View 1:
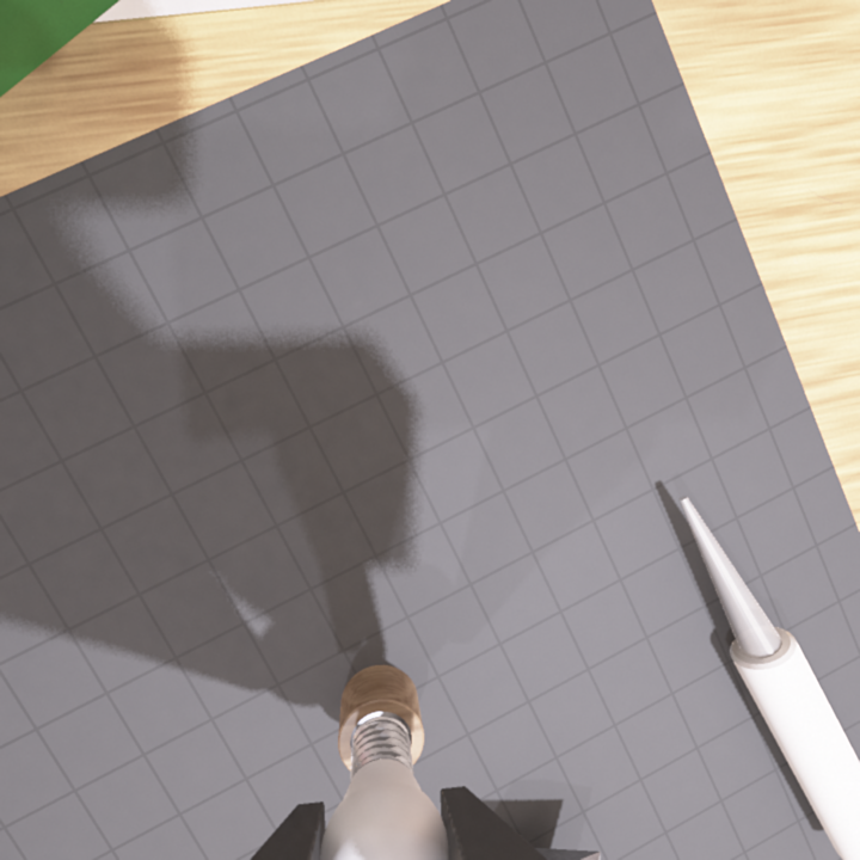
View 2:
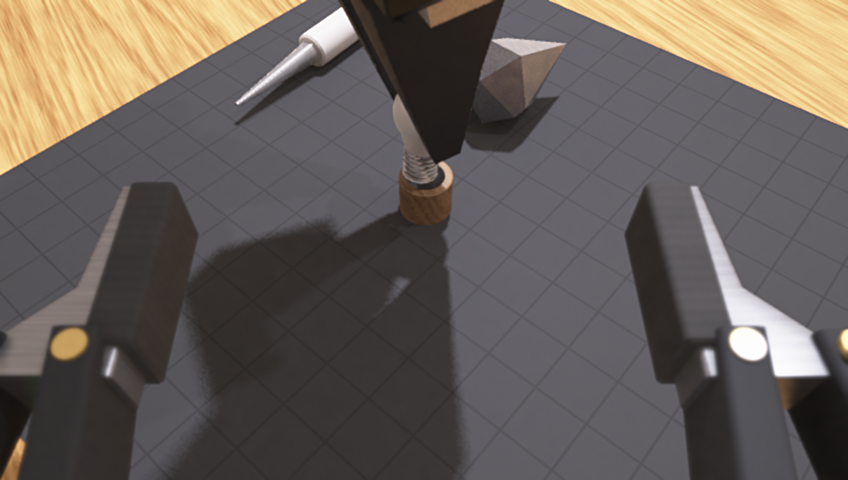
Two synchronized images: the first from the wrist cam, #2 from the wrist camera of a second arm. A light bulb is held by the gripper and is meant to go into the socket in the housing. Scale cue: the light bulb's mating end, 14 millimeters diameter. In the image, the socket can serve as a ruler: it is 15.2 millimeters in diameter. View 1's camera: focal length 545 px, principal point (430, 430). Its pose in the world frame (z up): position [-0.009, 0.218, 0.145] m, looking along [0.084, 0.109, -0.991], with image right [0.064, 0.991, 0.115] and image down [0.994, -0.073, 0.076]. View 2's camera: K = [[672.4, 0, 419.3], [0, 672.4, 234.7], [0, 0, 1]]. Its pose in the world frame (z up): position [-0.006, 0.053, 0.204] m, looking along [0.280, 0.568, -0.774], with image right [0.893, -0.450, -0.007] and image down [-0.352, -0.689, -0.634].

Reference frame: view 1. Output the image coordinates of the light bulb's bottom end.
(380, 739)

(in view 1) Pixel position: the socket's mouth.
(381, 741)

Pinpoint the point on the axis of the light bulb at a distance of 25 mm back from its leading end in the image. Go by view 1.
(384, 834)

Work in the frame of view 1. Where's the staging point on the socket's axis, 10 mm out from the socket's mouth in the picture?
(382, 769)

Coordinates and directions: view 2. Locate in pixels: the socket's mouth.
(425, 175)

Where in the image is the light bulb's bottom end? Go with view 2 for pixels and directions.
(419, 172)

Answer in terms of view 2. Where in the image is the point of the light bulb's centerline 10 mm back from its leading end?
(422, 152)

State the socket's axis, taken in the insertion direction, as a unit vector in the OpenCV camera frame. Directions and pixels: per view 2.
[0.01, 0.63, 0.77]

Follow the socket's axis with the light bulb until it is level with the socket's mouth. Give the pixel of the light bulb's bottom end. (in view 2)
(420, 177)

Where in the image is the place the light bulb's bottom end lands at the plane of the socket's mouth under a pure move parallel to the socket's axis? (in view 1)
(380, 731)

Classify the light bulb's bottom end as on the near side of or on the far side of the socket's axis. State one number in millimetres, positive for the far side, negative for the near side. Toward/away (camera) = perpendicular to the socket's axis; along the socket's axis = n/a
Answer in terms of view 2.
-1.1

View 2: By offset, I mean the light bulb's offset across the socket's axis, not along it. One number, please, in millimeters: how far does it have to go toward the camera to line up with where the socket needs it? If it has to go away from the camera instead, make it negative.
-1.1 mm

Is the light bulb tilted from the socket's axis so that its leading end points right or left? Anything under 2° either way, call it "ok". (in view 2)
Left

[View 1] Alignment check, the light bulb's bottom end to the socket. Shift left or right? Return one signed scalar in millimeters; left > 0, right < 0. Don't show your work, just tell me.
-0.1
